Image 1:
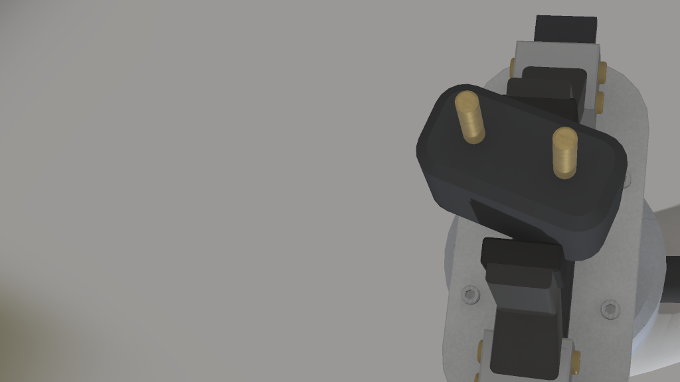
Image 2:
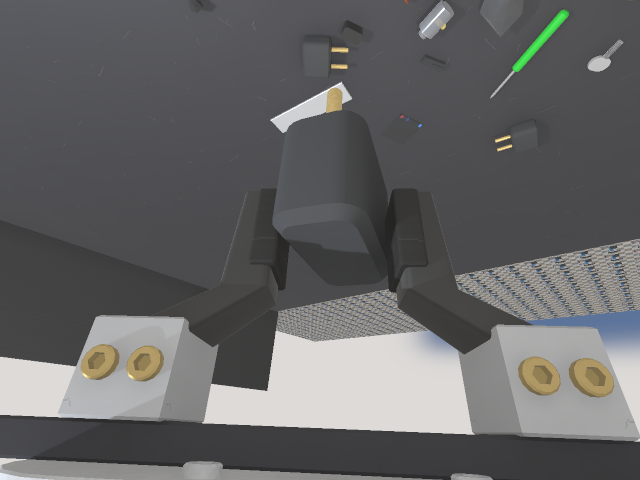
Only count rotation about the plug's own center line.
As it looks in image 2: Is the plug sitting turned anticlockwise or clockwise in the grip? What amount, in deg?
Anticlockwise, 17 degrees
